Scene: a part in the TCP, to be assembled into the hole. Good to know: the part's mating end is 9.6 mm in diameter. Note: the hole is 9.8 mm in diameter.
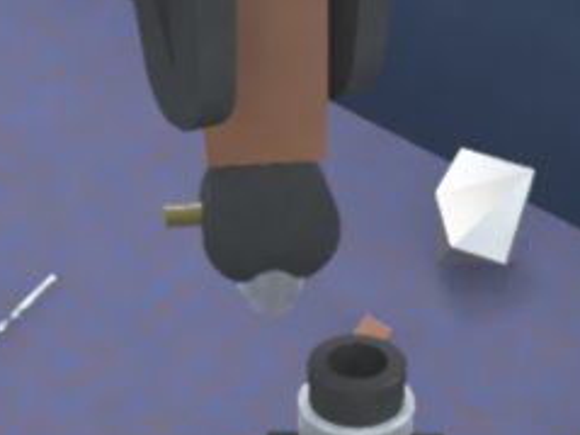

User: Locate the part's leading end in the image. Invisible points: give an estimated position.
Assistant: (271, 305)

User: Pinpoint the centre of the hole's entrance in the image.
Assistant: (357, 360)

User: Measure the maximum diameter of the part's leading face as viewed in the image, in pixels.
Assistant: 38

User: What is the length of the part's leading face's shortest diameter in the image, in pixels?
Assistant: 20

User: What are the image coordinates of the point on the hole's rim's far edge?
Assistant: (355, 342)

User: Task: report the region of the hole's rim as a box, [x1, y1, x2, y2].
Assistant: [326, 342, 388, 379]

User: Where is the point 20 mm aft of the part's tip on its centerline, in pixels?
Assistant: (266, 183)

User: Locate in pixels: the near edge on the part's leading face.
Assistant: (271, 315)

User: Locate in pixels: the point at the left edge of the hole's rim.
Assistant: (326, 360)

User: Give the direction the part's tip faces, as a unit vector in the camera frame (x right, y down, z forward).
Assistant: [-0.01, 0.82, 0.57]

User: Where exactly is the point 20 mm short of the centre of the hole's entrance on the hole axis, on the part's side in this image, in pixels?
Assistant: (360, 246)

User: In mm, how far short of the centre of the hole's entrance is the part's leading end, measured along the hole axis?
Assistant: 8.6 mm

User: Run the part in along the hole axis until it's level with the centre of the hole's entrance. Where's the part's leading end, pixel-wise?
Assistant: (273, 350)

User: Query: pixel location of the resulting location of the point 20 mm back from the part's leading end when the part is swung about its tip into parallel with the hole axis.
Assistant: (266, 183)

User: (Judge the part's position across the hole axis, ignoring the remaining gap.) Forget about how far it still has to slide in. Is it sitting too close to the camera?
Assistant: No

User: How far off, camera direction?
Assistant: 2.8 mm too far from the camera.

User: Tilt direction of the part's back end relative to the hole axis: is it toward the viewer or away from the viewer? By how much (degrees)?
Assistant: 0 deg

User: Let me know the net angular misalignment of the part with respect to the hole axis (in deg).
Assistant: 0
